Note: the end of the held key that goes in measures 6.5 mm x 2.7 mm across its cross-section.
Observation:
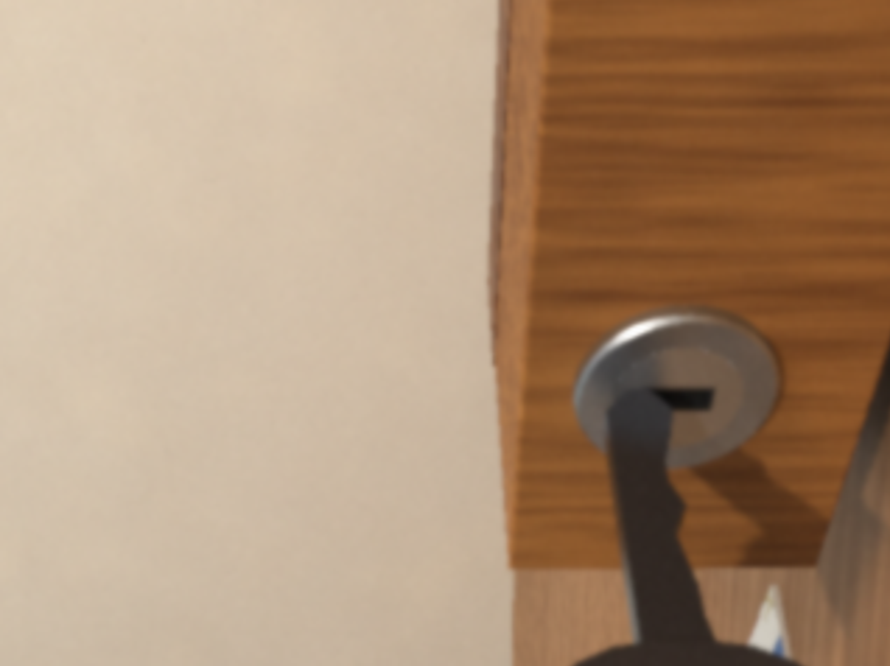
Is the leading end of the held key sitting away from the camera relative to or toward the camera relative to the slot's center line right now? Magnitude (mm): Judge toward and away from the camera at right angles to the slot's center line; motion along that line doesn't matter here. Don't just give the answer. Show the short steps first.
Leading end at [635, 399], slot at [676, 399]
Gap along the axis ≈ 0.2 mm
Pushed straight in, it lands at [635, 398]
Its miss has a component of 9.6 px toward the camera
Scale that way ≈ 7.81 px/mm
Offset = 9.6 / 7.81 = 1.2 mm
Answer: 1.2 mm toward
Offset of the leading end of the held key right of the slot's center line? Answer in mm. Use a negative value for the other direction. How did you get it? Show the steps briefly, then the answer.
Leading end at [635, 399], slot at [676, 399]
Gap along the axis ≈ 0.2 mm
Pushed straight in, it lands at [635, 398]
Its miss has a component of 40.6 px left
Scale that way ≈ 10.74 px/mm
Offset = 40.6 / 10.74 = 3.8 mm
Answer: -3.8
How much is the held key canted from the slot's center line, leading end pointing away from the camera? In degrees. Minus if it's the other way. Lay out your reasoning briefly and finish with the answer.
If it were straight, the held key would be seen about 42° from end-on
It's seen about 43° from end-on
Its tail end leans 43 - 42 = 1° away from the camera, so its leading end points toward the camera
Answer: -1
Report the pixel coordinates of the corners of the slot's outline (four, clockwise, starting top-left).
[642, 387], [716, 386], [710, 411], [638, 411]
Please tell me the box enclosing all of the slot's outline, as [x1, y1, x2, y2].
[638, 386, 716, 411]
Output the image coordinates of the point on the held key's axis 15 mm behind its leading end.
[655, 516]
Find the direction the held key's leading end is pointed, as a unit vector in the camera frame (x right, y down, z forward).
[0.00, -0.73, 0.68]
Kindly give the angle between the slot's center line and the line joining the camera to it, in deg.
42
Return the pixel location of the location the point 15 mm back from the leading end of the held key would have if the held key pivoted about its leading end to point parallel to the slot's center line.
[656, 513]
